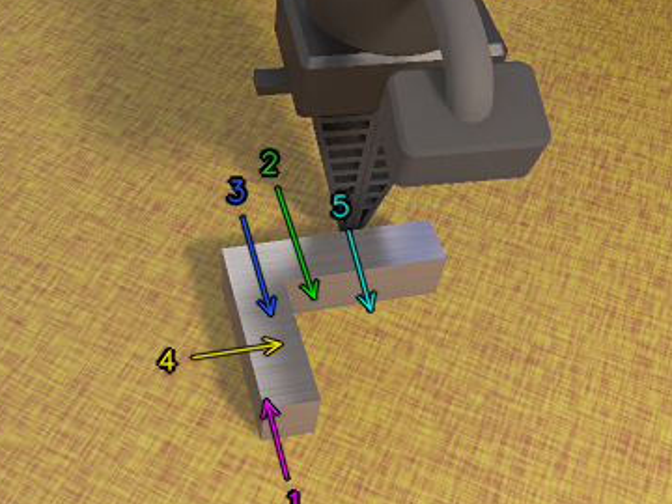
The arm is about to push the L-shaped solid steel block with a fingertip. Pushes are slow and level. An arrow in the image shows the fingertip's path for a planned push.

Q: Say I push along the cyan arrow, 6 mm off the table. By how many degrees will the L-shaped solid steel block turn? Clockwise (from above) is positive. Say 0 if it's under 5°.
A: 26
